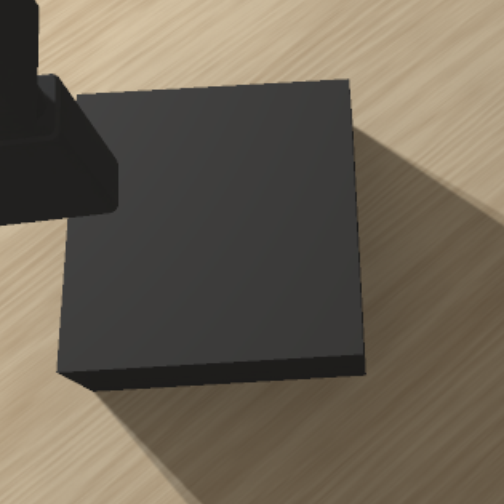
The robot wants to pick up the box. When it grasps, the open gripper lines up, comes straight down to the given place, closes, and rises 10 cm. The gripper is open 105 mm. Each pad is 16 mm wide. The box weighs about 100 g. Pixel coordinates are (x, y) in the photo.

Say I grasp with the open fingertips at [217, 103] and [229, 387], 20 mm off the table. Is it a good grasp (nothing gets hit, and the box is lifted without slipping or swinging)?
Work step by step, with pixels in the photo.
Way in: clear.
The fingers overlap it by 24 mm from their tips.
Width at the pads: 96 mm
Once gripped, the pads press on it head-on.
Weight: about 100 g
Center of mass: [221, 234], 0 mm horizontally from the middle of where it's gripped
The pads can hold that.
Answer: Yes.
